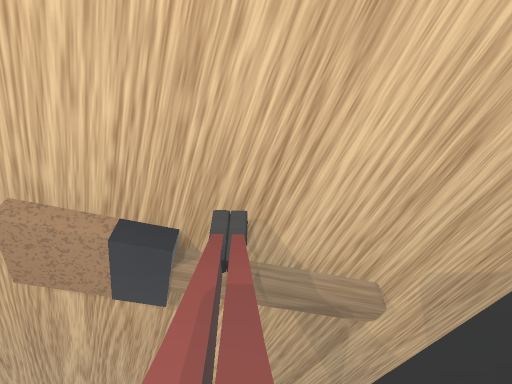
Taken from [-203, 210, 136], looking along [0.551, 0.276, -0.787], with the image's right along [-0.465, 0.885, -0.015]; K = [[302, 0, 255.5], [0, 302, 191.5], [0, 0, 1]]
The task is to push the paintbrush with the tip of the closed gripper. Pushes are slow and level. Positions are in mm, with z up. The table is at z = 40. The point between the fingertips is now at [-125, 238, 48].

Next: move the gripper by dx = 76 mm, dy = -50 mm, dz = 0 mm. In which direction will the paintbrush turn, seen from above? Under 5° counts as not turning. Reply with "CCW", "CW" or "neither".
CCW
